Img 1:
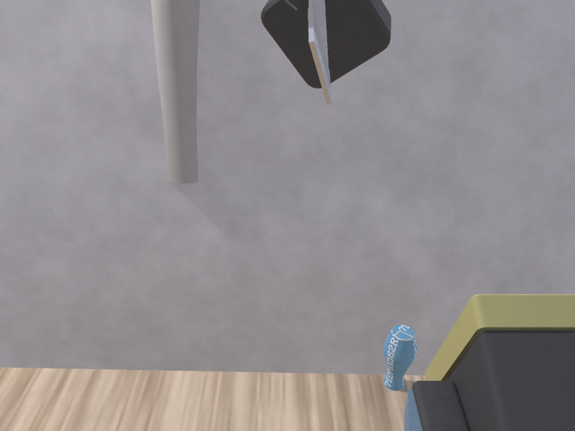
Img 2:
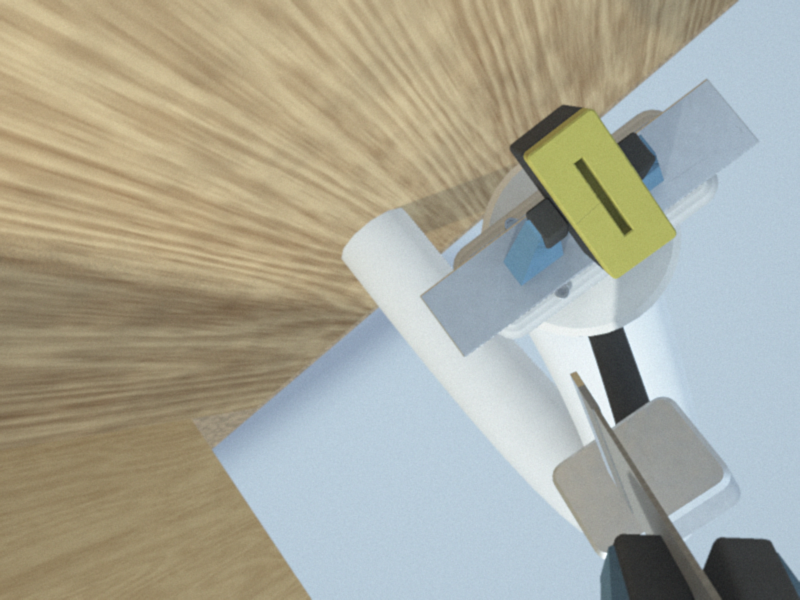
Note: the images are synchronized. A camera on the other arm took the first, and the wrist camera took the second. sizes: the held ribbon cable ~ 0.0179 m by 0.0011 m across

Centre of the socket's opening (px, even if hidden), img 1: [493, 339]
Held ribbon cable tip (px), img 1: [321, 75]
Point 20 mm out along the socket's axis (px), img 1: [469, 236]
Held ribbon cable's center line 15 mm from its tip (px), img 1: [318, 26]
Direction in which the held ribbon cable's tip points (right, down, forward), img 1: [0.01, 0.86, -0.51]
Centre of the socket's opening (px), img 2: [604, 197]
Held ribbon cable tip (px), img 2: [592, 422]
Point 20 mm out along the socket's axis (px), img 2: [636, 214]
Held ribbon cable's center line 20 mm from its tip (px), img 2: [645, 510]
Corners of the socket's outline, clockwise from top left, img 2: [574, 163], [582, 157], [633, 229], [624, 235]
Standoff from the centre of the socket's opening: 53.8 mm
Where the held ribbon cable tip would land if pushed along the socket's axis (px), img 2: [523, 308]
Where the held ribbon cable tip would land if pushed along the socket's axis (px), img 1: [331, 315]
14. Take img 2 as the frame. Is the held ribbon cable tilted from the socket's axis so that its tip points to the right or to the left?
Left
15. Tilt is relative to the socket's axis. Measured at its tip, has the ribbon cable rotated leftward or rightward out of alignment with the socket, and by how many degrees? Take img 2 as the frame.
Leftward, 2°
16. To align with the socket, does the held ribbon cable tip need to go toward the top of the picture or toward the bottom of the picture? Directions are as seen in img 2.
Up
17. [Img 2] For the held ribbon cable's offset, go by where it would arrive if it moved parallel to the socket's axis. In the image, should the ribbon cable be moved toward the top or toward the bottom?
Top
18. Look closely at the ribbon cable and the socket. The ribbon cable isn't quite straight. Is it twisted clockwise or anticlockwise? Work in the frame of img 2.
clockwise
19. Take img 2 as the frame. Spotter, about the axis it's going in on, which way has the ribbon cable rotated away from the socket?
Clockwise
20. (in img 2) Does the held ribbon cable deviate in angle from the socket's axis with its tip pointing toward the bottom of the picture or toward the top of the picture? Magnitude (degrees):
4° up
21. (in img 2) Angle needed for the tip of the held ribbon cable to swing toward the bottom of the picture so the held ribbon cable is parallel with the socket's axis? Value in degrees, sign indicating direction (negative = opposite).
4
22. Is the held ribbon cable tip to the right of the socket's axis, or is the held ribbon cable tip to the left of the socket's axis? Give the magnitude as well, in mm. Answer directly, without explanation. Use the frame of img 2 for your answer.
15.5 mm left
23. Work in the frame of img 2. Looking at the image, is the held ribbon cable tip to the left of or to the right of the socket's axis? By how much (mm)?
15.5 mm left
